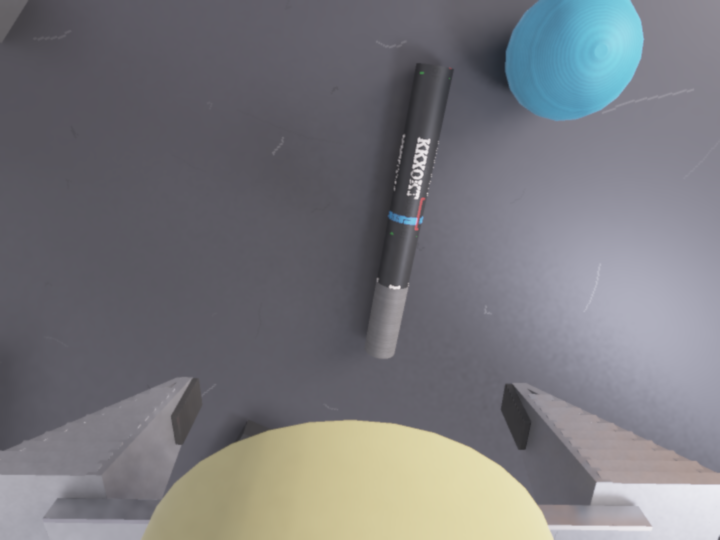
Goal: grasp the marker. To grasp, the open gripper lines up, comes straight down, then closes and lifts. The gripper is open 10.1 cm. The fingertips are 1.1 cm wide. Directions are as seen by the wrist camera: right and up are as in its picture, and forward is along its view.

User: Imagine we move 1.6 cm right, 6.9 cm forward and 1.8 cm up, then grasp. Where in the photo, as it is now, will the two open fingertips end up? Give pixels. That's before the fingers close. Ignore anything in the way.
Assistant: (283, 315) and (490, 319)

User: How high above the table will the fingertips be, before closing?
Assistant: 2.1 cm

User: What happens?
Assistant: The fingers miss it, and close on air.
